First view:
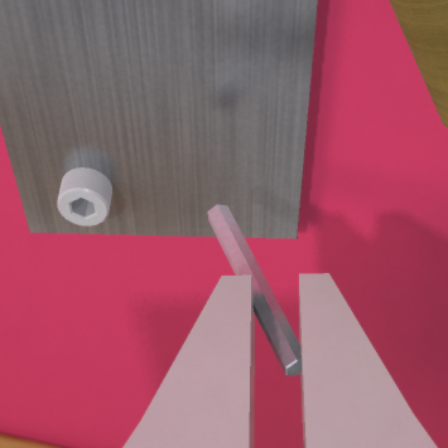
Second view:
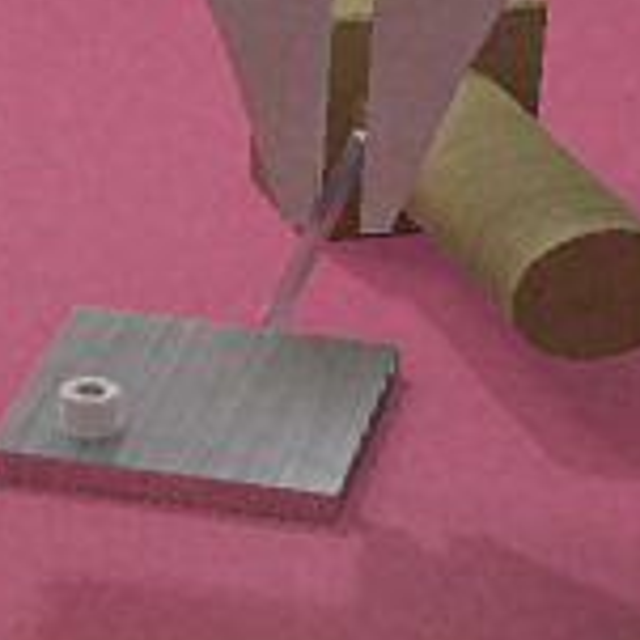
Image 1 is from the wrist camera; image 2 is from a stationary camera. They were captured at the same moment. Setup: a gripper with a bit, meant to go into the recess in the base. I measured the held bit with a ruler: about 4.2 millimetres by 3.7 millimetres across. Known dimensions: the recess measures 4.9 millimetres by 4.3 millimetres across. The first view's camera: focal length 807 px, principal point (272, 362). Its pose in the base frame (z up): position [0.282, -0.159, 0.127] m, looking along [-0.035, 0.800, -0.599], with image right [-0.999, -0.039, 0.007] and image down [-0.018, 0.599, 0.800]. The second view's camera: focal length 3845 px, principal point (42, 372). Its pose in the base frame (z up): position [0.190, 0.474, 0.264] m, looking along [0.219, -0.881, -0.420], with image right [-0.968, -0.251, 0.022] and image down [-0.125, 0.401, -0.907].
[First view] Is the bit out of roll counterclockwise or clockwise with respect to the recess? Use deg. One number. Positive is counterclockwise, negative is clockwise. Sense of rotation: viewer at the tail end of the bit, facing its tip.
4
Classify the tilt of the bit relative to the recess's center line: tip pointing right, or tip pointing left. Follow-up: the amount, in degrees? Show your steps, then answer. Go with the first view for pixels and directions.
Tip at (217, 212)
30 mm back along its center line: (282, 340)
If it were straight, that would be at (210, 348)
The difference has a component of 70.5 px right
At about 6.49 px/mm, that's 70.5 / 6.49 = 10.9 mm
Its tail end leans asin(10.9 / 30) = 21° that way, so its tip points left
Answer: 21° left
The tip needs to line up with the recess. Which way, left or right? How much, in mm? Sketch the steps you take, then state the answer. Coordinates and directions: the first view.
Tip at (217, 212), recess at (83, 208)
Gap along the axis ≈ 10.1 mm
Pushed straight in, it lands at (219, 173)
Its miss has a component of 131.1 px right
Scale that way ≈ 5.48 px/mm
Offset = 131.1 / 5.48 = 23.9 mm
Answer: 23.9 mm left
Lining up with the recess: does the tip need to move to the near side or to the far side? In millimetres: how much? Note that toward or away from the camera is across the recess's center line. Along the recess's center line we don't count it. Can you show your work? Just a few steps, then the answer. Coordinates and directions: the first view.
The first view: tip at (217, 212), recess at (83, 208)
The second view: tip at (269, 326), recess at (90, 389)
Let g be the gap along the axis, d the offset away from the first view's camera, and s the offset to the right in the first view
s ≈ 23.9 mm
In the first view it looks -4.7 mm out along the axis: 0.69 g + 0.72 d - 0.08 s = -4.7
In the second view it looks 10.5 mm out along the axis: 0.91 g - 0.39 d - 0.17 s = 10.5
Solving: g = 10.2 mm, d = -13.6 mm
Answer: 13.6 mm to the far side
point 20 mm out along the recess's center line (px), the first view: (67, 287)
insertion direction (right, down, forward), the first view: [-0.01, -0.80, 0.60]
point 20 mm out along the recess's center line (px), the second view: (94, 270)
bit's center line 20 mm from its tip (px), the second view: (322, 221)
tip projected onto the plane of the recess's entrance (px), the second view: (266, 386)
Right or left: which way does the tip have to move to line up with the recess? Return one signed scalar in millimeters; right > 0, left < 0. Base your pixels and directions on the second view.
-27.3
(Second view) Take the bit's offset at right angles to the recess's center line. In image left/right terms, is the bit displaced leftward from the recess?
No
